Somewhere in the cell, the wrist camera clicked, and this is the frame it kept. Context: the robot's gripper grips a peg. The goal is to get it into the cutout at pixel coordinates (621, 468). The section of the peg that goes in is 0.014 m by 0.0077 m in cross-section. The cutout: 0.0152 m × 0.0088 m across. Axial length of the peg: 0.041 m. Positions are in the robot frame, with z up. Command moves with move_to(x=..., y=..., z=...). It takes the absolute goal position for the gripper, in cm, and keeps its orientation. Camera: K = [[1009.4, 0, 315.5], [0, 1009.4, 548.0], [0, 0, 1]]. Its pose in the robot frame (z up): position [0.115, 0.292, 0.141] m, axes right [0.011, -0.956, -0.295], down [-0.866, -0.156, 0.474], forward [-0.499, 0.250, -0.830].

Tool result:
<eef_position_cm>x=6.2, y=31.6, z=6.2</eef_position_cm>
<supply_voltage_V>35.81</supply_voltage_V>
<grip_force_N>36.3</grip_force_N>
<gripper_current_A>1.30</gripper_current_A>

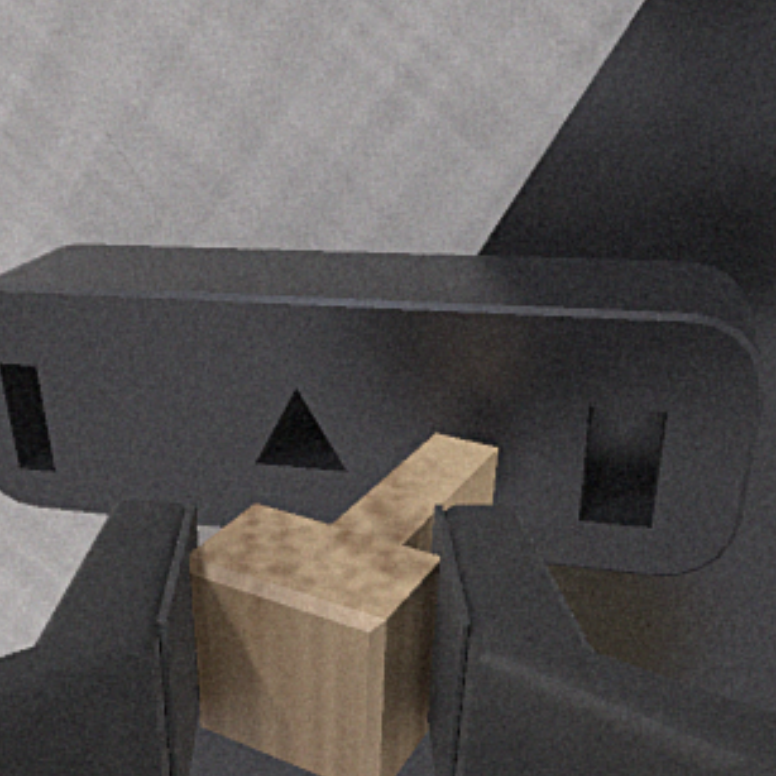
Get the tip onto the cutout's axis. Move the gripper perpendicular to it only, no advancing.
move_to(x=6.4, y=29.8, z=6.2)
